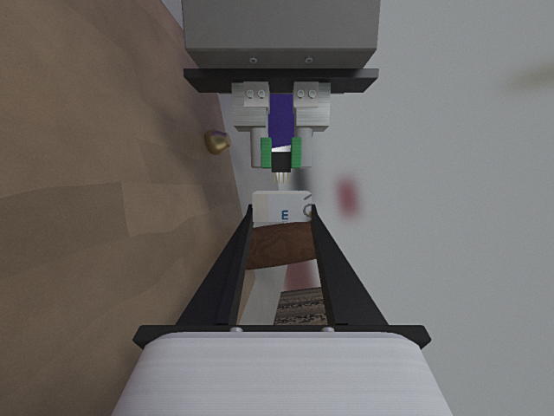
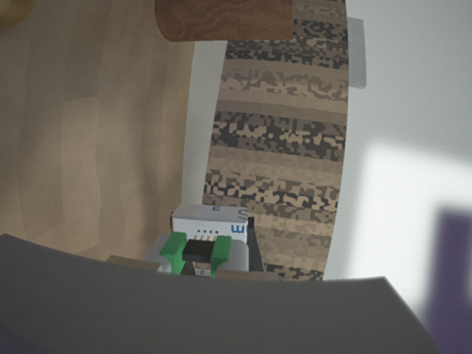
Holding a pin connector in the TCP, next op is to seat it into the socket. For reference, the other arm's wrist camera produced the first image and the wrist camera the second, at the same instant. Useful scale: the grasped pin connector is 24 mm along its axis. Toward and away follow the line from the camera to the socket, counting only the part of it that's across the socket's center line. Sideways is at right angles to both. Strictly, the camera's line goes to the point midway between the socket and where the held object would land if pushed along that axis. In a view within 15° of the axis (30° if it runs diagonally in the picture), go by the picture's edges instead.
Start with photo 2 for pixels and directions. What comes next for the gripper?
It's lined up and straight, so slide it straight in.

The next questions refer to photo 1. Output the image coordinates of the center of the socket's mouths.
(281, 191)

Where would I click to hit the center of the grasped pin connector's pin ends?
(281, 183)

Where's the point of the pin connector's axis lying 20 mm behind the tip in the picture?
(281, 157)

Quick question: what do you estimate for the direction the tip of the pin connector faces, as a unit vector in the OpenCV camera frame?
[0.00, 0.99, 0.17]

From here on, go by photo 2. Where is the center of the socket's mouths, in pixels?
(207, 231)

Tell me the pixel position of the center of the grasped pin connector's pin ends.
(205, 236)

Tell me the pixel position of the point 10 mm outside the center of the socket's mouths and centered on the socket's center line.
(204, 239)

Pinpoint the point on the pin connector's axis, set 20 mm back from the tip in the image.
(198, 254)

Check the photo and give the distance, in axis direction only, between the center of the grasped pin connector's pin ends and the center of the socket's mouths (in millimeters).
6.3 mm

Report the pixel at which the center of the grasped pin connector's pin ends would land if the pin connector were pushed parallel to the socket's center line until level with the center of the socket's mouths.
(207, 231)

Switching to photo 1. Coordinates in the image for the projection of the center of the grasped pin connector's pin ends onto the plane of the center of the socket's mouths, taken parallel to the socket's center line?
(281, 191)

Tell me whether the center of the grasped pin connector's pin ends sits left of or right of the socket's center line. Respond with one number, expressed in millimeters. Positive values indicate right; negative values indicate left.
0.0
